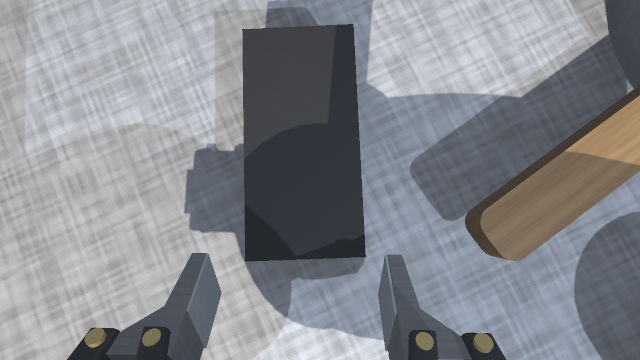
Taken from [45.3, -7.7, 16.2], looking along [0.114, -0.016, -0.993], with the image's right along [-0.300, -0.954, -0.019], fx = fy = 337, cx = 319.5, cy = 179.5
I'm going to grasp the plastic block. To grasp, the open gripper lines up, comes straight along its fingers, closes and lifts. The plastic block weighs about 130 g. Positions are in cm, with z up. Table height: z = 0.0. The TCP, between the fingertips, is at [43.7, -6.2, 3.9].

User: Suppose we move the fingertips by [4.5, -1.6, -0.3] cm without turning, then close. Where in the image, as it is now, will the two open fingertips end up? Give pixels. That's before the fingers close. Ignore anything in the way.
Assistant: [226, 144] and [381, 144]

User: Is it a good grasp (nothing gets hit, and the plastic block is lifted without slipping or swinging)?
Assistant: Yes

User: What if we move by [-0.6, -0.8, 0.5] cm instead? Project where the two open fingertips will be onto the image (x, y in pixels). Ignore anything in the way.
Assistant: [237, 288] and [411, 290]

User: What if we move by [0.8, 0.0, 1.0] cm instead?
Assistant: [200, 255] and [378, 257]
